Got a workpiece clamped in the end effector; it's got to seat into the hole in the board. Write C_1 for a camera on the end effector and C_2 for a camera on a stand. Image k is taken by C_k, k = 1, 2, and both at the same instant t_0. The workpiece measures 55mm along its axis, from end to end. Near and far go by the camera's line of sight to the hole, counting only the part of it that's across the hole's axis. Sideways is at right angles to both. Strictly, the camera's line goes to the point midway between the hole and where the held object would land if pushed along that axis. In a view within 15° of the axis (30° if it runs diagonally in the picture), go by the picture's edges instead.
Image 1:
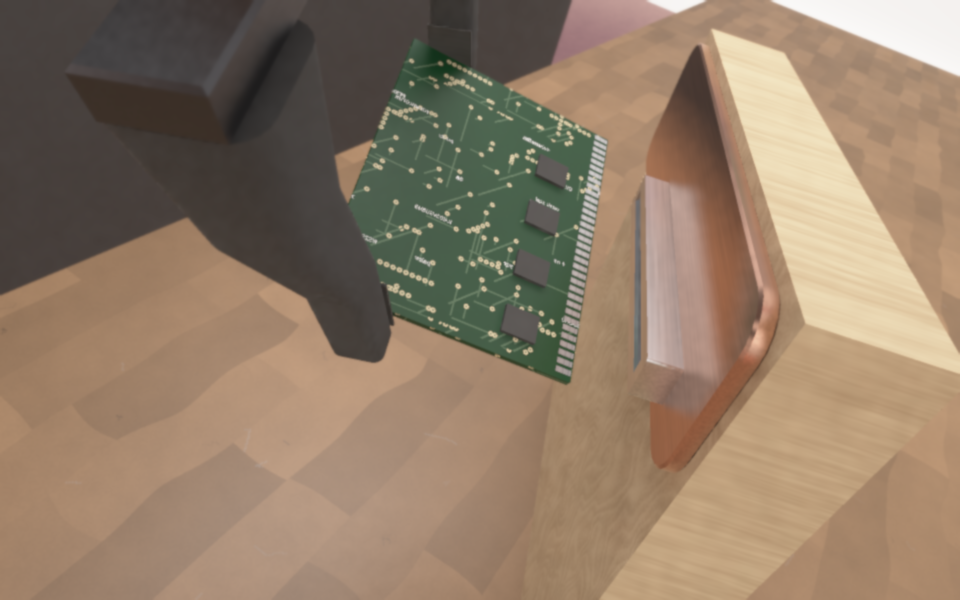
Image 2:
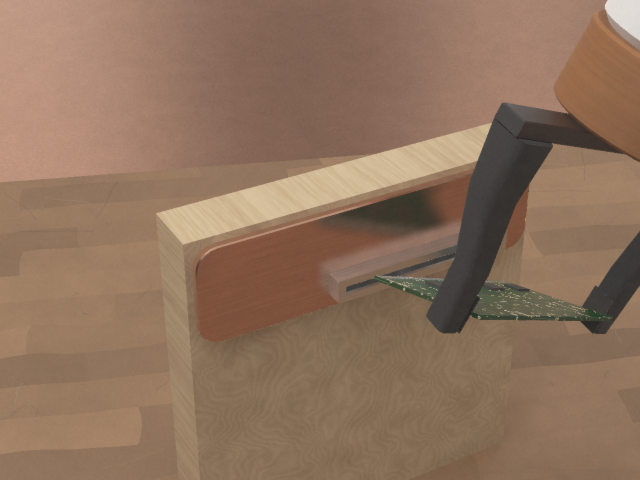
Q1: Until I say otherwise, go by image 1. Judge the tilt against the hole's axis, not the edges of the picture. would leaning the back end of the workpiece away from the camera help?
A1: yes
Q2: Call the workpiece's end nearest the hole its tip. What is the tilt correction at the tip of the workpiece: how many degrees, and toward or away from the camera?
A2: 15° toward the camera
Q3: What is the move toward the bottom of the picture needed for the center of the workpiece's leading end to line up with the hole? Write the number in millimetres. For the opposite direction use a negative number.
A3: -0.1
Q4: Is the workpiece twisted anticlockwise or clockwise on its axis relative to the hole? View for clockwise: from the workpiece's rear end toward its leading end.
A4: Clockwise
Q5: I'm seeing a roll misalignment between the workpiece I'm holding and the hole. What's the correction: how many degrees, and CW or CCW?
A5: 22° CCW
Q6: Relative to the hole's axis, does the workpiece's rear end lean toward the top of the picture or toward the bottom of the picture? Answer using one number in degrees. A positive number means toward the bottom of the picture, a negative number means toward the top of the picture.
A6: -6
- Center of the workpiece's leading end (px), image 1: (590, 249)
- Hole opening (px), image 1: (637, 265)
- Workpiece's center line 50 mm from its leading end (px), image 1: (390, 156)
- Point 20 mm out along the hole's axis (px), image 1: (556, 238)
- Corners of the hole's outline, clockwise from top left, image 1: (639, 193), (639, 357), (634, 365), (636, 200)
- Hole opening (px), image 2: (425, 265)
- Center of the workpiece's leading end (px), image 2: (442, 280)
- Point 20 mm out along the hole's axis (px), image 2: (454, 291)
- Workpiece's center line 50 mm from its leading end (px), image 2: (539, 315)
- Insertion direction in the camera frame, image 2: [-0.48, -0.47, 0.74]
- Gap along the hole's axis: 11.7 mm
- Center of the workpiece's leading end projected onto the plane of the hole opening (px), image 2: (425, 265)
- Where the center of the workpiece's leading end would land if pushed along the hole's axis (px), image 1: (637, 265)
